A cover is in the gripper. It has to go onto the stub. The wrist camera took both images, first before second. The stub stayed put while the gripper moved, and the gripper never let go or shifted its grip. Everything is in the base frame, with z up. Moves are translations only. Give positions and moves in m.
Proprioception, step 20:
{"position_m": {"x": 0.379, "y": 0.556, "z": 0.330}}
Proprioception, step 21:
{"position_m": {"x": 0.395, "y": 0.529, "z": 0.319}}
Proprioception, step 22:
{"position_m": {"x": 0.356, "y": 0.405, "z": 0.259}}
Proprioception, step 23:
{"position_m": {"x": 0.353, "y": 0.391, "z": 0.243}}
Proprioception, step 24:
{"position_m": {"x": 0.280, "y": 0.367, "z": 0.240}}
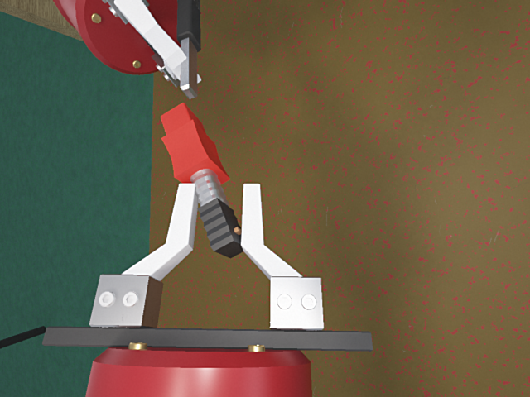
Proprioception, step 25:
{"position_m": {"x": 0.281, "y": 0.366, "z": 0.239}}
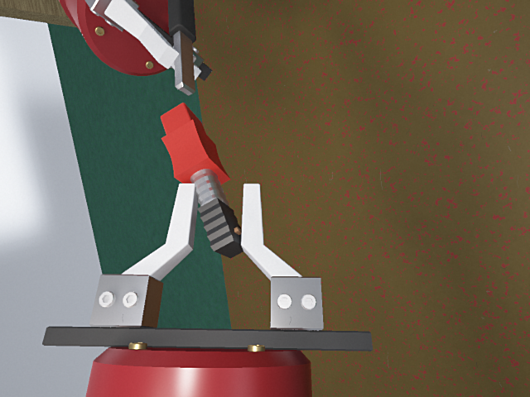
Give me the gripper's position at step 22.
{"x": 0.356, "y": 0.405, "z": 0.259}
